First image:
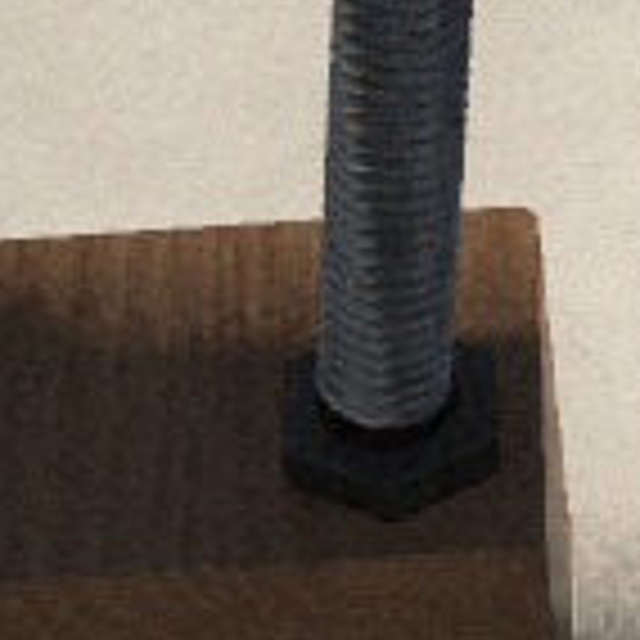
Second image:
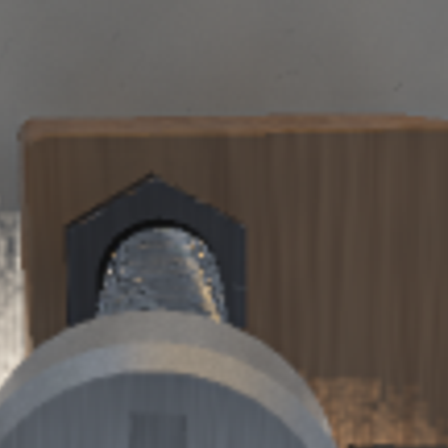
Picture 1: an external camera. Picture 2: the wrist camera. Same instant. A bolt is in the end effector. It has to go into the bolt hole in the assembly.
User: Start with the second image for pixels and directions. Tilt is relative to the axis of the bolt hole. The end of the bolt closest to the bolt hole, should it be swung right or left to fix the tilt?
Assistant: It should be swung left.

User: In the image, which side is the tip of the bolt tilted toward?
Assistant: Right

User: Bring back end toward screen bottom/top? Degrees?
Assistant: Toward screen top, 4°
